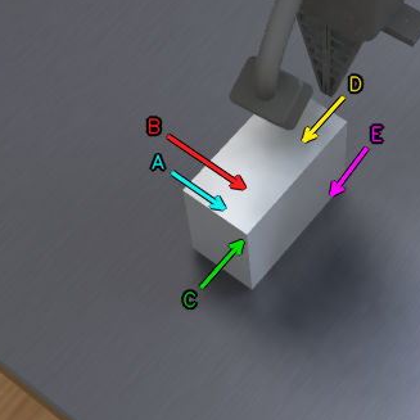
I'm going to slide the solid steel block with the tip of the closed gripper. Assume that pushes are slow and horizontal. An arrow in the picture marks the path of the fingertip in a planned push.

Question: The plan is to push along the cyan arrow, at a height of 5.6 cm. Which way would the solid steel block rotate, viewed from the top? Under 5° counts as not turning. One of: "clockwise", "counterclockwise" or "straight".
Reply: counterclockwise
